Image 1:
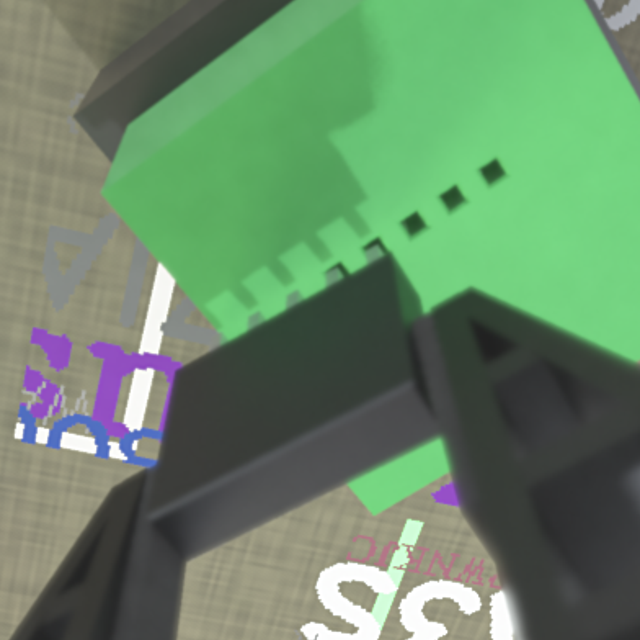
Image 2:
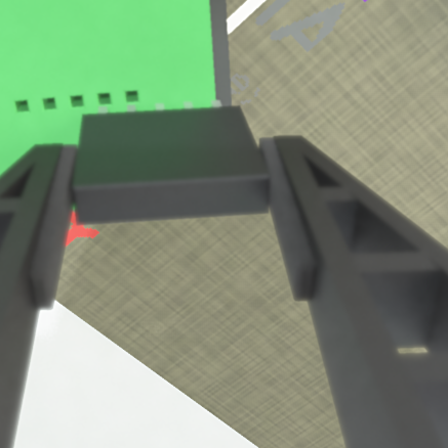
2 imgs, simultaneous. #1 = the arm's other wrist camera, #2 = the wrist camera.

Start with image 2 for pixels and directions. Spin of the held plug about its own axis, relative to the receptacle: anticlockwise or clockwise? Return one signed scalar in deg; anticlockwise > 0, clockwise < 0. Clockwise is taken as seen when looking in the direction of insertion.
-3
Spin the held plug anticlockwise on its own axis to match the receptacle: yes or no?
Yes
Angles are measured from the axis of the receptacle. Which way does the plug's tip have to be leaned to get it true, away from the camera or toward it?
Toward
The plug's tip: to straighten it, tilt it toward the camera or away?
Toward, by 2°.
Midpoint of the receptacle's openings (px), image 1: (414, 224)
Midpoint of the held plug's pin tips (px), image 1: (295, 297)
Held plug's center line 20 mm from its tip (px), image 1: (294, 394)
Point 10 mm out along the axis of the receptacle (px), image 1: (426, 259)
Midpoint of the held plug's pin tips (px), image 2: (159, 107)
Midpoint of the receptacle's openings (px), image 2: (76, 102)
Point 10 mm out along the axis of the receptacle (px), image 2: (70, 125)
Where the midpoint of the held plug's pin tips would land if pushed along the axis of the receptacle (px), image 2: (159, 102)
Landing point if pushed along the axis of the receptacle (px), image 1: (295, 289)
